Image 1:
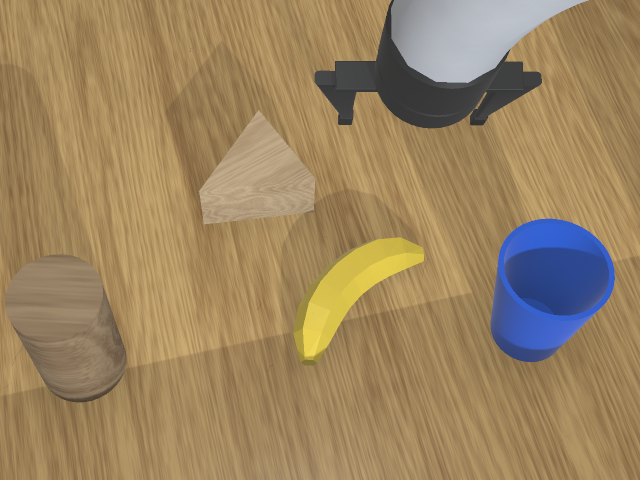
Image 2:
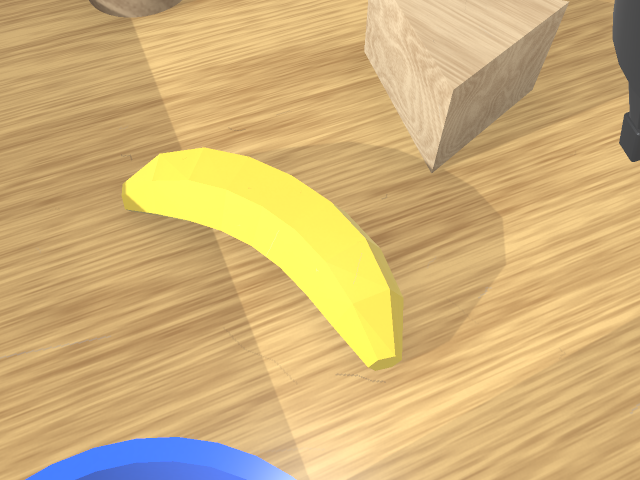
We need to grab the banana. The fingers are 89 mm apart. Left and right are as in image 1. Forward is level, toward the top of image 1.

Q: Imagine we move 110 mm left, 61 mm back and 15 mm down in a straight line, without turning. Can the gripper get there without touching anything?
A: No
